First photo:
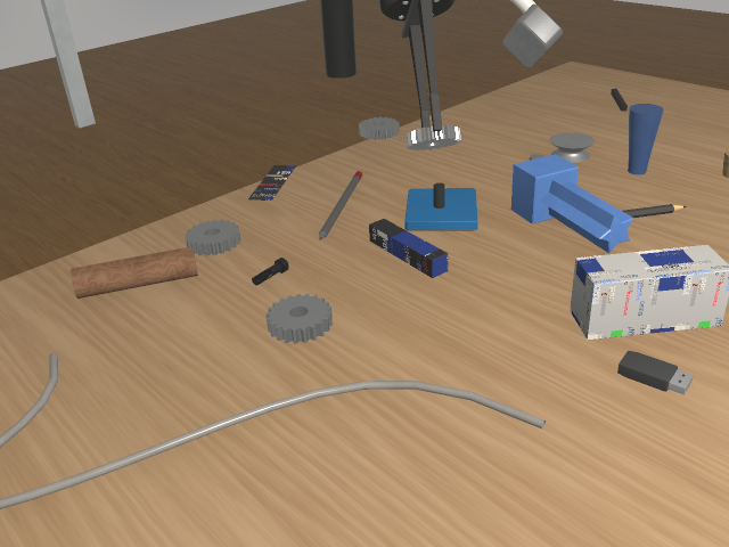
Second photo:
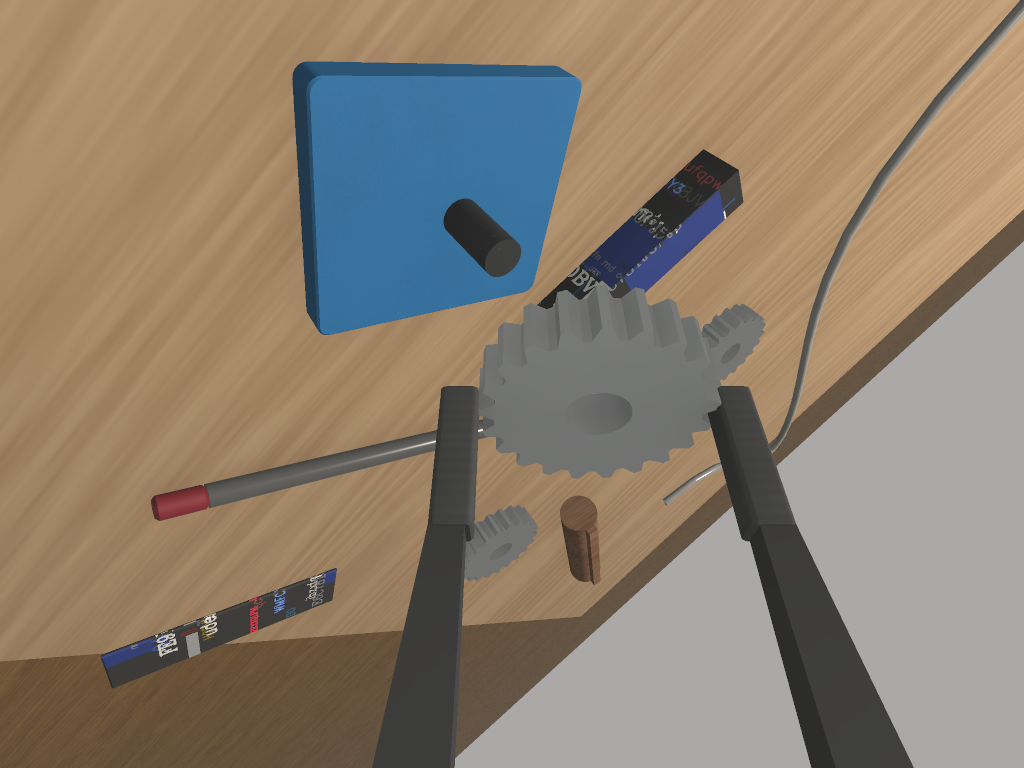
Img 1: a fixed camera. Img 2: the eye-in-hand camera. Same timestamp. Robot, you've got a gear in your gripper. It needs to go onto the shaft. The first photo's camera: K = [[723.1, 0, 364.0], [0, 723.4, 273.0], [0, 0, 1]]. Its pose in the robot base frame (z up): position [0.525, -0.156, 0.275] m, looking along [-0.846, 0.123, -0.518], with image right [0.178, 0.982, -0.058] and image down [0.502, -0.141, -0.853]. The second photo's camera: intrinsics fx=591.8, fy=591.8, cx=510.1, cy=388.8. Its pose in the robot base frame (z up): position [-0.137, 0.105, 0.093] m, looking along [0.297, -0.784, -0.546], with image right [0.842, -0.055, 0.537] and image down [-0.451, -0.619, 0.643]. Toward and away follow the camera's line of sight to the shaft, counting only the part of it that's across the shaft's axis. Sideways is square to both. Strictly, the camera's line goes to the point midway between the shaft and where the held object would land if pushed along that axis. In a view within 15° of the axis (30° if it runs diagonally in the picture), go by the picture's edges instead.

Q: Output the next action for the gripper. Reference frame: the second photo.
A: Swing the gear's rear end 27 degrees to the right and 19 degrees away from the viewer, pivoting on its leading end. Move the gear 4.0 mm to the right and 2.6 mm toward the viewer. Then slide it straight on.
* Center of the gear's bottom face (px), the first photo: (433, 144)
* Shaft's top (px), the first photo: (439, 185)
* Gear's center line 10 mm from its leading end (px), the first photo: (432, 133)
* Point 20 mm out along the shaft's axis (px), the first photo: (439, 165)
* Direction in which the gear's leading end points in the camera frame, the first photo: [0.11, 0.99, -0.02]
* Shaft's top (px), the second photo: (503, 258)
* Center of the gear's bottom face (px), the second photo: (593, 373)
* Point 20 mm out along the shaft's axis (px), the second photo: (548, 303)
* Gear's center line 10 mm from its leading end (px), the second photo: (597, 408)
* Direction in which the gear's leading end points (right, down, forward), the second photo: [0.00, -0.76, 0.65]
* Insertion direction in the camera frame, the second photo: [-0.54, -0.64, 0.55]
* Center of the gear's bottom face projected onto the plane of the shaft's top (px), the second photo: (497, 275)
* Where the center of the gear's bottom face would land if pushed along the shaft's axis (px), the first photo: (434, 184)

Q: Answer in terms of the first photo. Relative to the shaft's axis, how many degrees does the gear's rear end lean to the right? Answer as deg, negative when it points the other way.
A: -6

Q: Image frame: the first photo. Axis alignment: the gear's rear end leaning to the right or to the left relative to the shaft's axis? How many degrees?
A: 6 degrees left
